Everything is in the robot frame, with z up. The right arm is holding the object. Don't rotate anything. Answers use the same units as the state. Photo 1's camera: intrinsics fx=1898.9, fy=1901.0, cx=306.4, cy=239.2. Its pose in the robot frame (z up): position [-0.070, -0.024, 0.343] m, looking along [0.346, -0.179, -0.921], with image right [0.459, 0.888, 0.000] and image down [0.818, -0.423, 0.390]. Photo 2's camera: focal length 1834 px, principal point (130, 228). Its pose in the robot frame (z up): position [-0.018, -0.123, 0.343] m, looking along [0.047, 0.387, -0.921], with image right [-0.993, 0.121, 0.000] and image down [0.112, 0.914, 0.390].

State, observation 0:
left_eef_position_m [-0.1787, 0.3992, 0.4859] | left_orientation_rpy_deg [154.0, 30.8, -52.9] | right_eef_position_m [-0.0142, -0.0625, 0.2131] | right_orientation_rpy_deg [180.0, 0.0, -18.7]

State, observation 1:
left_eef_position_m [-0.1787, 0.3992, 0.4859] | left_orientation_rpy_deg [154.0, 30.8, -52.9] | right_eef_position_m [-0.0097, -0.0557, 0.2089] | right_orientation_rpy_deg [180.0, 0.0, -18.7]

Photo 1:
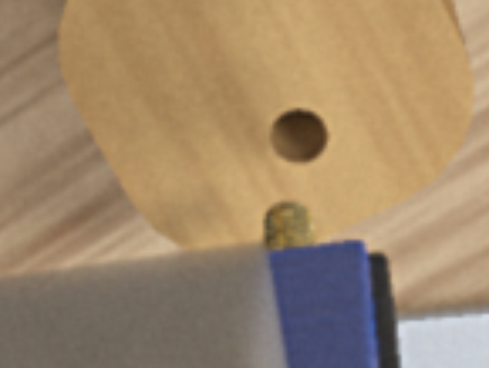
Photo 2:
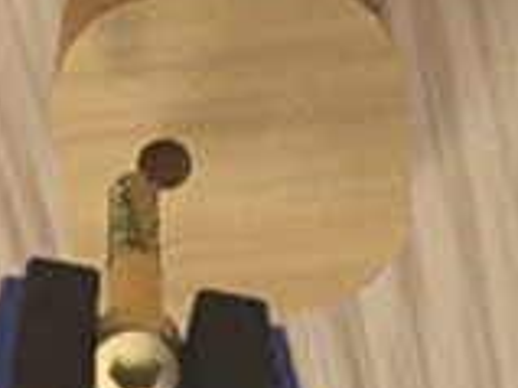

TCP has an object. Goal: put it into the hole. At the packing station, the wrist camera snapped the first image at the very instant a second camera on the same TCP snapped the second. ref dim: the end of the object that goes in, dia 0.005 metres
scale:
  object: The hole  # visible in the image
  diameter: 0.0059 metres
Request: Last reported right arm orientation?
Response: [180.0, 0.0, -18.7]

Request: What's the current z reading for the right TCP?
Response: 0.2089 m

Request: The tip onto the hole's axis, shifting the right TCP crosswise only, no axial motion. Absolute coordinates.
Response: [-0.0126, -0.0531, 0.2089]

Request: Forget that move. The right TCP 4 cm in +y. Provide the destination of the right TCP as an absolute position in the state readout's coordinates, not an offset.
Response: [-0.0097, -0.0157, 0.2089]

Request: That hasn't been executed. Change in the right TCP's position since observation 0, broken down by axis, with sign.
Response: [0.0045, 0.0068, -0.0042]
